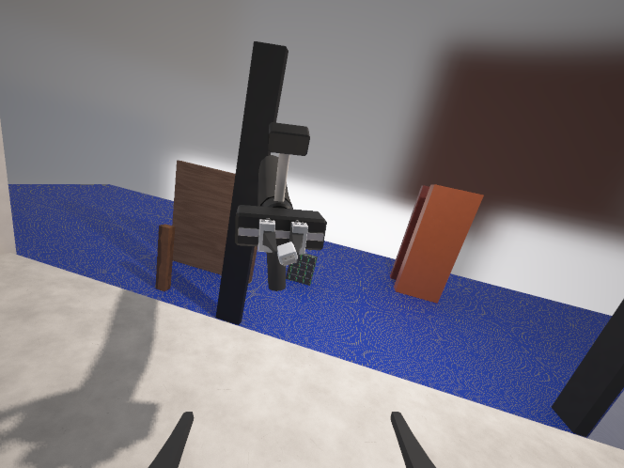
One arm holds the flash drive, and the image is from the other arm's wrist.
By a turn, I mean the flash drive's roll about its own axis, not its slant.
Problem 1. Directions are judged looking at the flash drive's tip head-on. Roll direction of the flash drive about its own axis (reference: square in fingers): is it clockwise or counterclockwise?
counterclockwise

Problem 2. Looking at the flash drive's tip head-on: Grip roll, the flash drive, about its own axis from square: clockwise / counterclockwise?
counterclockwise
